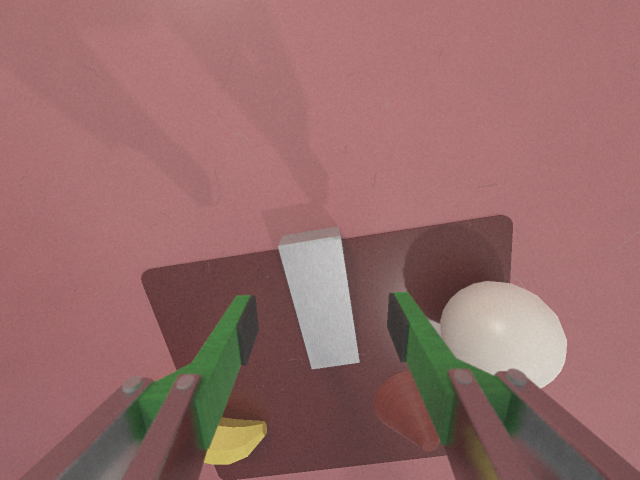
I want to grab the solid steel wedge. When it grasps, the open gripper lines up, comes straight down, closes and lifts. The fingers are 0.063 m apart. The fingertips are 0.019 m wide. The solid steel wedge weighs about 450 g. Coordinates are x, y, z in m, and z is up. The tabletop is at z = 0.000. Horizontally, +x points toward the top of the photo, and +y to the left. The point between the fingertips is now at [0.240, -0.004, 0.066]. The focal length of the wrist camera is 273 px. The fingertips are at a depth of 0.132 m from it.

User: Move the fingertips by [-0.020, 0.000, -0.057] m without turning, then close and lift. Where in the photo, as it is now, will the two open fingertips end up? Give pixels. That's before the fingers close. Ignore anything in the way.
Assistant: [276, 292] and [365, 290]

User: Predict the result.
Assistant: It's held firmly, and lifts cleanly.

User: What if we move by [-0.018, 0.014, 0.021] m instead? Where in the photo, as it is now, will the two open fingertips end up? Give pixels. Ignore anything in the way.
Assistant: [217, 376] and [363, 373]

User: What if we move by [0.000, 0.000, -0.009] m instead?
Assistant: [261, 302] and [383, 300]

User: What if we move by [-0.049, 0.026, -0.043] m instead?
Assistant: [238, 340] and [329, 338]
